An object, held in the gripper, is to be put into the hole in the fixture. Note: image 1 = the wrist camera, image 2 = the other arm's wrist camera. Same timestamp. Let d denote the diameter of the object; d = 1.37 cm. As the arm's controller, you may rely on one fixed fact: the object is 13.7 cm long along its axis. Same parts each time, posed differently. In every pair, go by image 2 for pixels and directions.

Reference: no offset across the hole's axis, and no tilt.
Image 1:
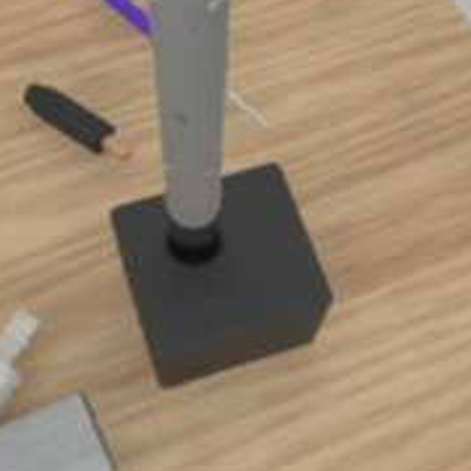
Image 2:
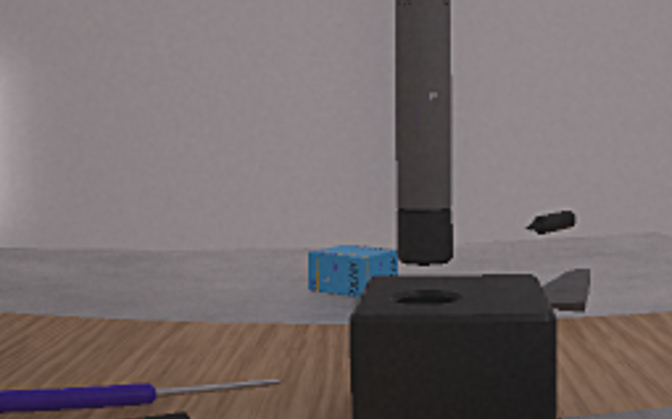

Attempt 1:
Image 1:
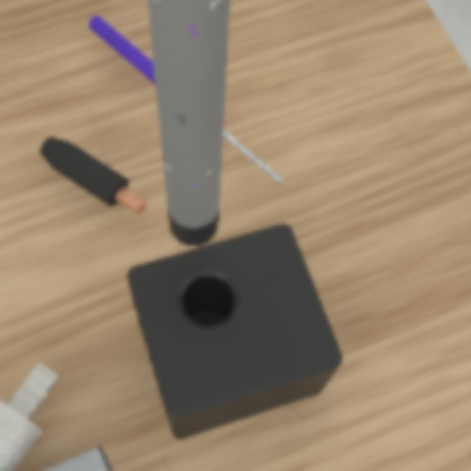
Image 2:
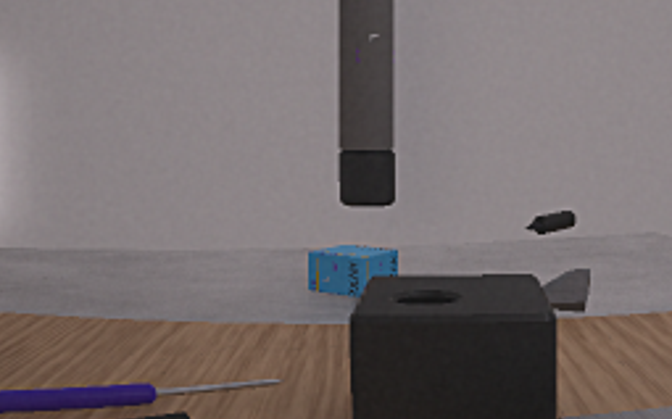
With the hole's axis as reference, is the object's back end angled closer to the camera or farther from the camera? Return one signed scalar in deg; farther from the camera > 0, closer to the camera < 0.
0.0
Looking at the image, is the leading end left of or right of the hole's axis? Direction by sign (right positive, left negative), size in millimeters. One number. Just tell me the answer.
-14
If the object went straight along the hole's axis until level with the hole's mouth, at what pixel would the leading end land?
(369,296)
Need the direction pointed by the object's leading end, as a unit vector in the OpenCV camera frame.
[0.01, 1.00, -0.06]

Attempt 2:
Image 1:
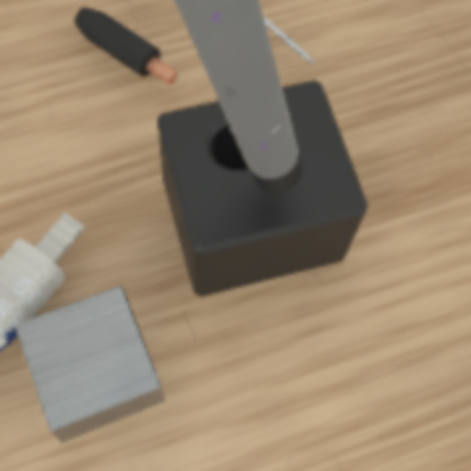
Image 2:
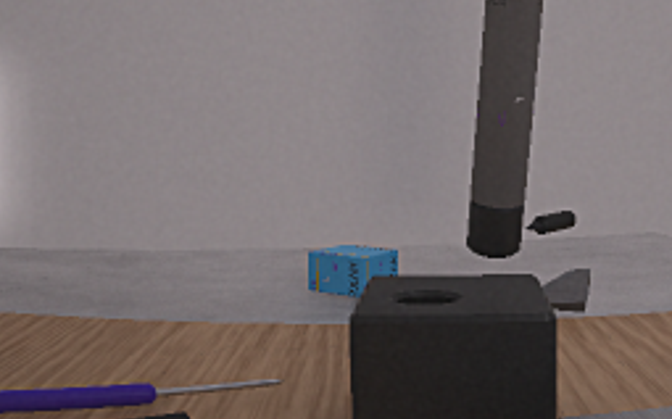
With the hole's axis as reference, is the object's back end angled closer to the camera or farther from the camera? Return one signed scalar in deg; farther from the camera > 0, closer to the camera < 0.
-13.9
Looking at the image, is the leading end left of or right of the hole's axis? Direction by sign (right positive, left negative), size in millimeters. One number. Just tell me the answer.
17
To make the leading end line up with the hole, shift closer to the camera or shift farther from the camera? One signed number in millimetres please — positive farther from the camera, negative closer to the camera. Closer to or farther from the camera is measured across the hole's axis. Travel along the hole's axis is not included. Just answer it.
-6
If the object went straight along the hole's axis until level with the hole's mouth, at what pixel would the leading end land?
(493,291)
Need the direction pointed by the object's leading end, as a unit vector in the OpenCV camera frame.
[-0.08, 0.98, 0.18]

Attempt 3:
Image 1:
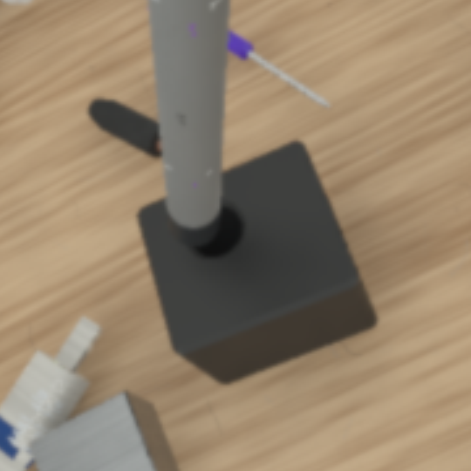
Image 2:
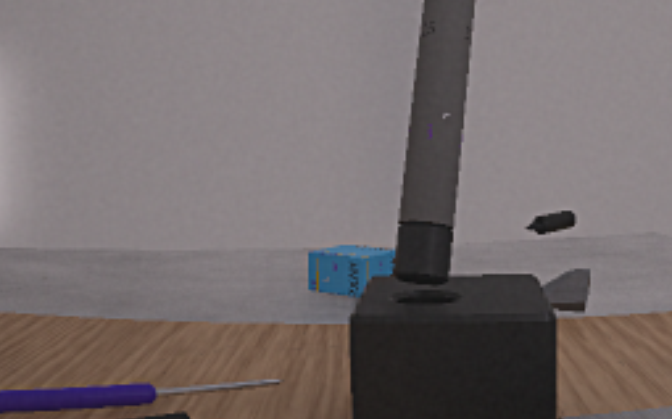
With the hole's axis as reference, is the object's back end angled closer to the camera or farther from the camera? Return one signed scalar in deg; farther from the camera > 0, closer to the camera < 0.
18.3
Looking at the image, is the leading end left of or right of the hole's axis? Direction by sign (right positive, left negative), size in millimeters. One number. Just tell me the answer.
-1
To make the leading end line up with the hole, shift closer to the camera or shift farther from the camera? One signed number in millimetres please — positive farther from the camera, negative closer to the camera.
4
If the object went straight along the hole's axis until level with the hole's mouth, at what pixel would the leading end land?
(420,300)
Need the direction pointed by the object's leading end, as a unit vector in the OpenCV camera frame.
[-0.08, 0.92, -0.38]

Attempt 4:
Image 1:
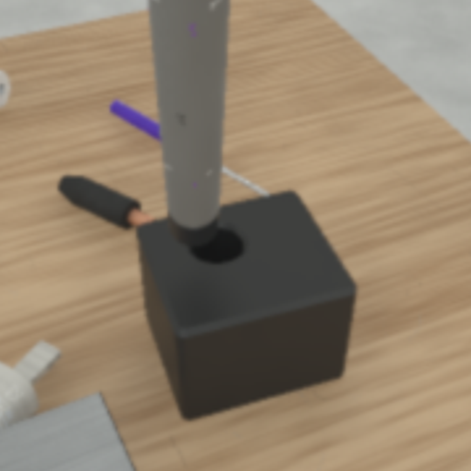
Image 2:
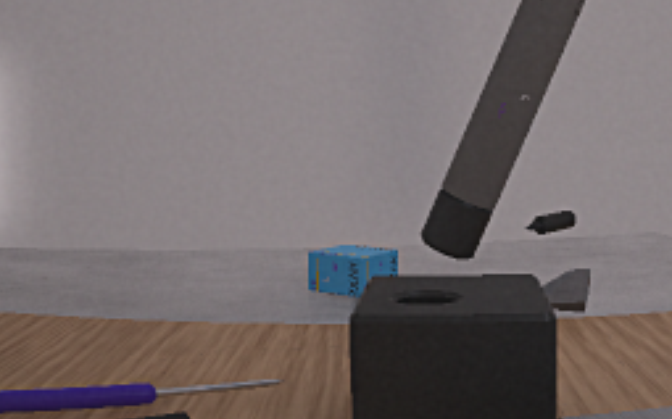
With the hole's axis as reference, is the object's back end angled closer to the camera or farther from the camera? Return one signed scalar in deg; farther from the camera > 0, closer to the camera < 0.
-6.7
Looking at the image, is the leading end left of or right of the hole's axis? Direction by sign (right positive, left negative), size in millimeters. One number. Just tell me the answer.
5
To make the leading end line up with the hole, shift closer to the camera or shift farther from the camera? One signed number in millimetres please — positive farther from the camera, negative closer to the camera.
8
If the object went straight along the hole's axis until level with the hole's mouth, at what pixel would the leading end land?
(446,304)
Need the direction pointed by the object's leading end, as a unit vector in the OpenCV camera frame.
[-0.40, 0.92, 0.03]
